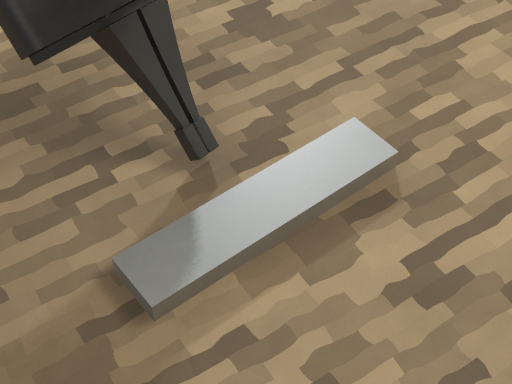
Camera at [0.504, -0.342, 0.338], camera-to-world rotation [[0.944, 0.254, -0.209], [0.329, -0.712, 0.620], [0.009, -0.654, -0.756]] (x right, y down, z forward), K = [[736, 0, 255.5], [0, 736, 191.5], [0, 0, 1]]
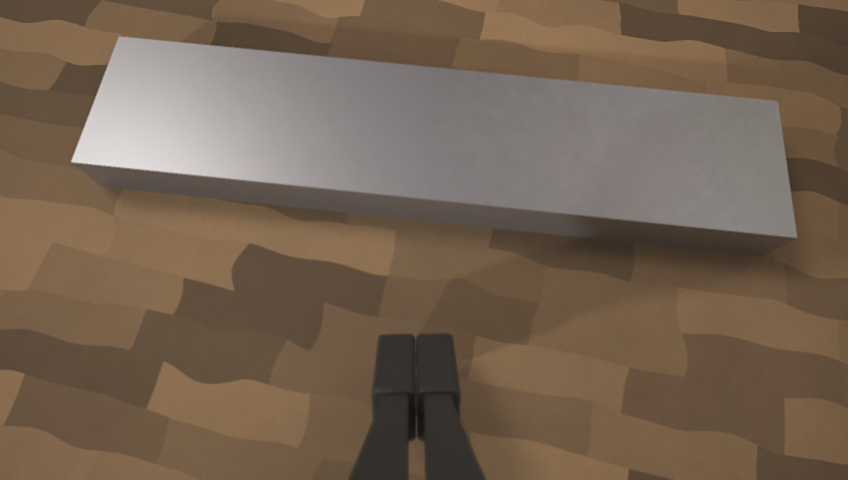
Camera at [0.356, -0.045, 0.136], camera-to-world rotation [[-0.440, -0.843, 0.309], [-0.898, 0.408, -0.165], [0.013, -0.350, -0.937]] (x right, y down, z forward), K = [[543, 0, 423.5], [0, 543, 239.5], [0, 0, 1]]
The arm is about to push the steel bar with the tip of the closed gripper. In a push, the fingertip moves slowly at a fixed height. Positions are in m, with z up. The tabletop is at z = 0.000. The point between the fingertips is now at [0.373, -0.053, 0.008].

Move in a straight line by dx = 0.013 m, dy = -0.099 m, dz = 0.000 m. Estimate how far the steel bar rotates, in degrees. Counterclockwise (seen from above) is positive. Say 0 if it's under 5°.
15

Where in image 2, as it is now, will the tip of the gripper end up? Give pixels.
[722, 149]
